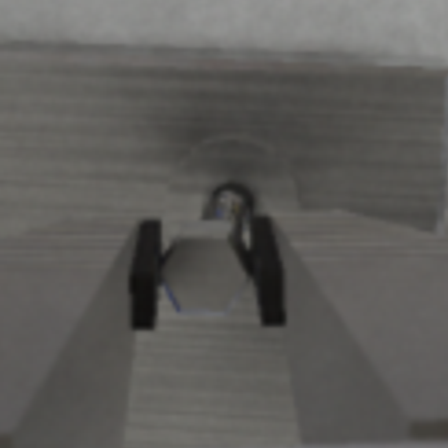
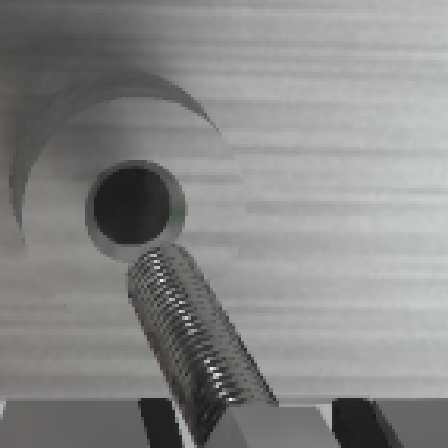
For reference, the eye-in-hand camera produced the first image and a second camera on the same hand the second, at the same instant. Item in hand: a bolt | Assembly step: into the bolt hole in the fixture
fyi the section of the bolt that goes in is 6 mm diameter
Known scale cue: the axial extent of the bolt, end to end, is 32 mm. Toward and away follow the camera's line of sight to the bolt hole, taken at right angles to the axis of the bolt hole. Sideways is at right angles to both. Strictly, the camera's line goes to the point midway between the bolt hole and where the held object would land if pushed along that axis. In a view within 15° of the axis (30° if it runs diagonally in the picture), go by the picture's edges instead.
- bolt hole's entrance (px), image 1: (231, 206)
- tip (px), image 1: (226, 213)
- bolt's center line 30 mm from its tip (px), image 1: (205, 270)
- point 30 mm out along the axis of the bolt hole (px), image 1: (212, 257)
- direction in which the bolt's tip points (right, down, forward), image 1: [0.08, -0.22, 0.97]
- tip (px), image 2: (163, 280)
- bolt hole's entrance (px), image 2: (135, 211)
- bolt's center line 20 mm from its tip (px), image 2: (238, 427)
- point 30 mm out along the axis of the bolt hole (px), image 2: (240, 412)
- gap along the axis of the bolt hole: 10 mm
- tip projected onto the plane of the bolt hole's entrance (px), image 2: (134, 224)
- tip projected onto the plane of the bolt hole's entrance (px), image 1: (232, 199)

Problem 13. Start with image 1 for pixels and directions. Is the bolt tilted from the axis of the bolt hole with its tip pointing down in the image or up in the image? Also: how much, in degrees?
down, 0.1°

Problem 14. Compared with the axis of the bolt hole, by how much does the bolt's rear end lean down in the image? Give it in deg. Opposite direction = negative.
-0.1

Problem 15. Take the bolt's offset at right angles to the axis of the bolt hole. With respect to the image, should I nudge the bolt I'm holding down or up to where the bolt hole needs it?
down

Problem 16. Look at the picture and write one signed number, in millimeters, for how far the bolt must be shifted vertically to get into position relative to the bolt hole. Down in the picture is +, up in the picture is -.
+1 mm

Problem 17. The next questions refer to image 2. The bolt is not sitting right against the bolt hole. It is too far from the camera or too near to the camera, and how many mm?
Too far from the camera, by 1 mm.

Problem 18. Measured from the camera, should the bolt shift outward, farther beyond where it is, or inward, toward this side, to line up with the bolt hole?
Inward
